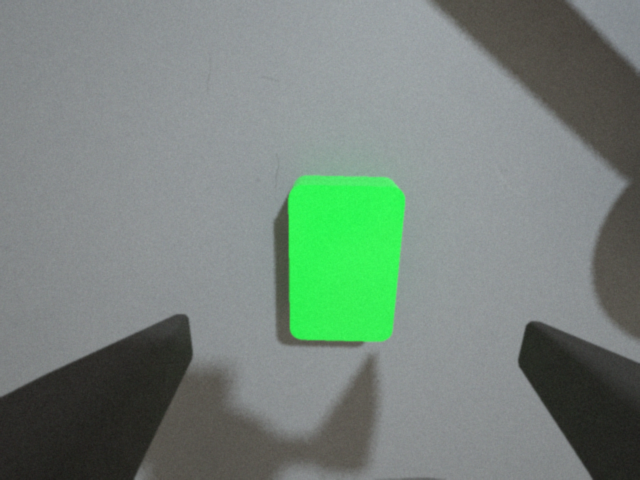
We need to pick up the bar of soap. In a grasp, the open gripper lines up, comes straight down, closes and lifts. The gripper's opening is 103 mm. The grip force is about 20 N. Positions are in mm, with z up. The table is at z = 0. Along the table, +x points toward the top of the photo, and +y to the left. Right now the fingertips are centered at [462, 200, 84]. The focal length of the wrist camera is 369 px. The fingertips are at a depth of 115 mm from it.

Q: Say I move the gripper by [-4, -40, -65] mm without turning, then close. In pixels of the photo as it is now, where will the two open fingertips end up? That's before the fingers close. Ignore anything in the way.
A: [321, 265] and [537, 269]

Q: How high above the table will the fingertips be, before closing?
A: 19 mm

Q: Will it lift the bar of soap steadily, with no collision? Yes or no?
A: No
